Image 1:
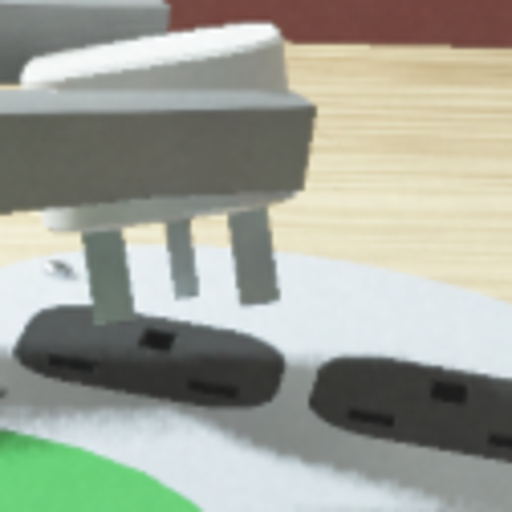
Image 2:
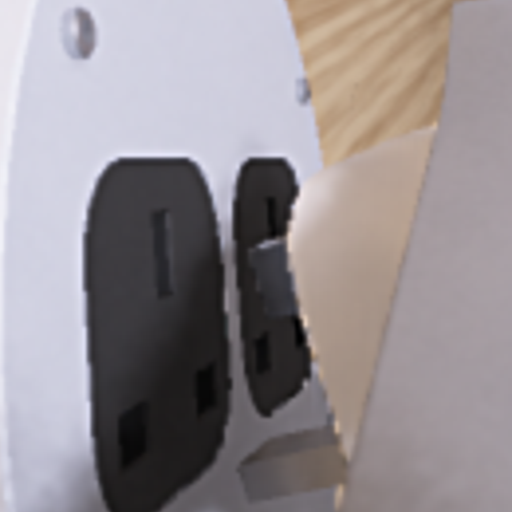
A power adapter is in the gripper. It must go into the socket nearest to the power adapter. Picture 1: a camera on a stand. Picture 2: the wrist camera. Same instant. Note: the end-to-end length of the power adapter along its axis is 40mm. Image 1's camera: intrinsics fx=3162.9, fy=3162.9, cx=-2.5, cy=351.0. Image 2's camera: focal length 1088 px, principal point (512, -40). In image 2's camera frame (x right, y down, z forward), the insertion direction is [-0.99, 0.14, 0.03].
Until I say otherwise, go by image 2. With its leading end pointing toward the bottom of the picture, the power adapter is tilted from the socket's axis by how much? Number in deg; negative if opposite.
6

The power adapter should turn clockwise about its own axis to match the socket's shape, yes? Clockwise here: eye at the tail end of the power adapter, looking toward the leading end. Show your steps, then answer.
Across its leading end, its midline runs from (253, 247) to (311, 442)
Matched to the socket, that would run from (261, 244) to (303, 448)
So it's rolled about 8° counterclockwise
Final answer: Yes

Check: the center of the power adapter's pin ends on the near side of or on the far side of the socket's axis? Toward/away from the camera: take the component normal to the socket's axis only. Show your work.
Image 2: leading end at (282, 344), socket at (168, 321)
Image 1: leading end at (187, 302), socket at (151, 354)
Let g be the gap along the axis, d the offset away from image 2's camera, and s the offset downward in image 2
s ≈ 4.0 mm
In image 2 it looks 12.4 mm out along the axis: 0.94 g + 0.35 d - 0.01 s = 12.4
In image 1 it looks 4.4 mm across the axis (right is positive): 0.98 d - 0.21 s = 4.4
Solving: g = 11.2 mm, d = 5.3 mm
Final answer: Far side

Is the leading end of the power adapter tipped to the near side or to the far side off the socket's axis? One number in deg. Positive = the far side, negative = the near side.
18
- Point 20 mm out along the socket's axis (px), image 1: (168, 235)
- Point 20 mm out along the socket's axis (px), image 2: (344, 299)
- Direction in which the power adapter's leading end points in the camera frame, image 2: [-0.91, 0.31, 0.29]
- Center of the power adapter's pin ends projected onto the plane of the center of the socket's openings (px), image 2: (186, 356)
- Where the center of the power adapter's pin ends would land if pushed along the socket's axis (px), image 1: (177, 370)

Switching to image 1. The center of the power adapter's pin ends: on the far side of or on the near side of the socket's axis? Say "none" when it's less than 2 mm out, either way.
Near side
